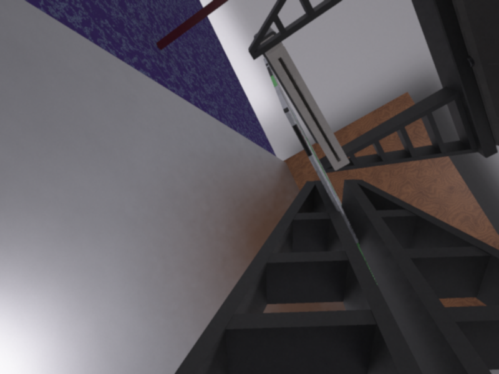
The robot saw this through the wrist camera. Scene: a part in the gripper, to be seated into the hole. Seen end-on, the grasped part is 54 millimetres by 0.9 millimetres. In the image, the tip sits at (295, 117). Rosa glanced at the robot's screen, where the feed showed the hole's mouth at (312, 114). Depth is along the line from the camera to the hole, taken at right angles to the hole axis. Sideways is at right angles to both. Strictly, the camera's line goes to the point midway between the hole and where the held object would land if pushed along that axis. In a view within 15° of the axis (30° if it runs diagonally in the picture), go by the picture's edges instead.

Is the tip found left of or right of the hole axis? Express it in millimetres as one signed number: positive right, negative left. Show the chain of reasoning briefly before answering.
Tip at (295, 117), hole at (312, 114)
Gap along the axis ≈ 2.5 mm
Pushed straight in, it lands at (294, 115)
Its miss has a component of 15.8 px left
Scale that way ≈ 2.42 px/mm
Offset = 15.8 / 2.42 = 6.5 mm
Answer: -6.5

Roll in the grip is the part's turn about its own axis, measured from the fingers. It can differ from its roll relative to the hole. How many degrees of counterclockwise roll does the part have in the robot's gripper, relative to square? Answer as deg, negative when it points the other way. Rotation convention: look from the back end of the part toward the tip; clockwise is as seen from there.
28

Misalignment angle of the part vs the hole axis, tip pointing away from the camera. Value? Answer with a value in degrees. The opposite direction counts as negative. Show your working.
Tip at (295, 117)
50 mm back along its center line: (316, 161)
If it were straight, that would be at (324, 172)
The difference has a component of 13.1 px toward the camera
At about 2.96 px/mm, that's 13.1 / 2.96 = 4.4 mm
Its back end leans asin(4.4 / 50) = 5° that way, so its tip points away from the camera
Answer: 5

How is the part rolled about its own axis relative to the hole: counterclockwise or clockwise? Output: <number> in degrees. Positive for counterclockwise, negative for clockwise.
-3

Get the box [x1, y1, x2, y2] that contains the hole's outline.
[279, 59, 340, 161]

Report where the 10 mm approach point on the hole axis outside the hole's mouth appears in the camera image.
(317, 122)

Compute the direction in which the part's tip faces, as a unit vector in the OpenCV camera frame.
[-0.01, -0.43, 0.90]

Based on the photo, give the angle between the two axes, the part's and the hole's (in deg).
5 degrees
